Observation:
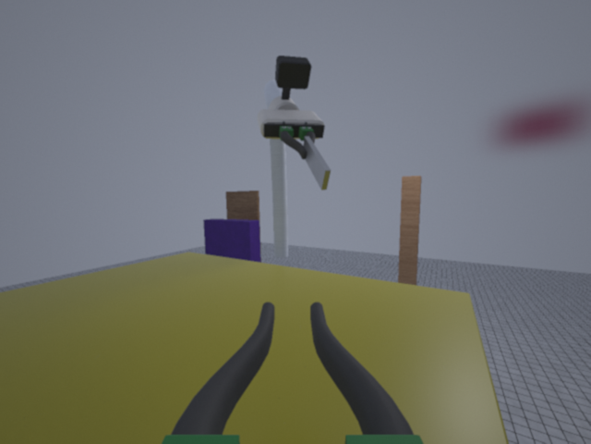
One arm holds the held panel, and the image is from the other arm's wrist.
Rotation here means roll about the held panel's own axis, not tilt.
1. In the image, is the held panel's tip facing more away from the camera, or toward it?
toward
